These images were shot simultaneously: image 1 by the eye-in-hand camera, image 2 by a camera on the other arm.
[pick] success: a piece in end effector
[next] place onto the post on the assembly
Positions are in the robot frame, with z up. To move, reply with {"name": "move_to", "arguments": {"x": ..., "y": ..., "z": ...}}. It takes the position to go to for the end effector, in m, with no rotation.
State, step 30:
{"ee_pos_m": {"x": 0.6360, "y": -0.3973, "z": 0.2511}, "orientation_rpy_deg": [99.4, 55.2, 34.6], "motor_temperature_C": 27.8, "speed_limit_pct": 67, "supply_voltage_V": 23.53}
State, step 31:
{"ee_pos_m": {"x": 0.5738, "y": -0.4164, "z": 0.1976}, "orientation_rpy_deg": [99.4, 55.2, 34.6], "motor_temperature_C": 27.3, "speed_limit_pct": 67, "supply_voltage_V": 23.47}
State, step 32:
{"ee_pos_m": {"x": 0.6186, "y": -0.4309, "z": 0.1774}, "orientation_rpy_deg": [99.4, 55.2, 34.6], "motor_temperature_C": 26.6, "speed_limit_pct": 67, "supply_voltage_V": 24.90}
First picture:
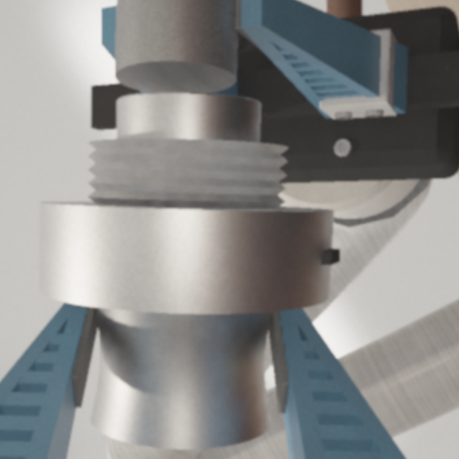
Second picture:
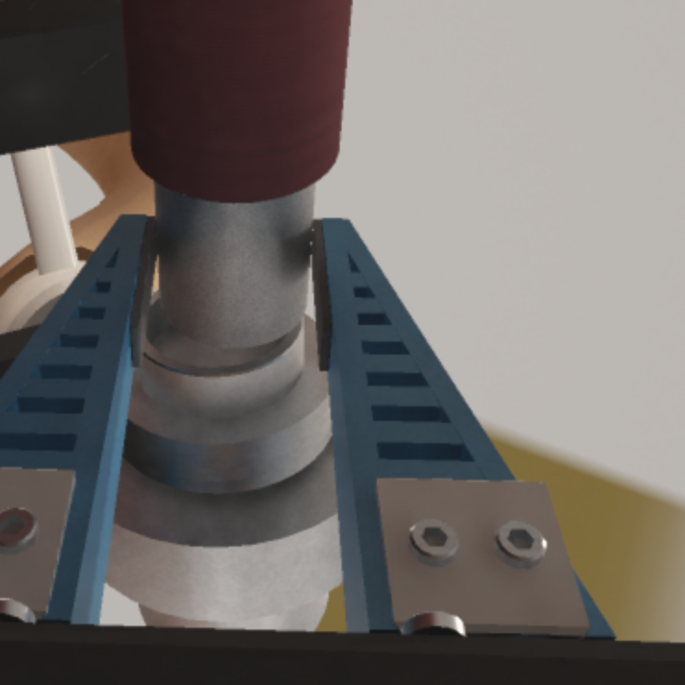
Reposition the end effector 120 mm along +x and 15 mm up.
{"name": "move_to", "arguments": {"x": 0.7386, "y": -0.4309, "z": 0.1924}}
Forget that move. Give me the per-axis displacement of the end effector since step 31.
{"x": 0.0448, "y": -0.0145, "z": -0.0202}
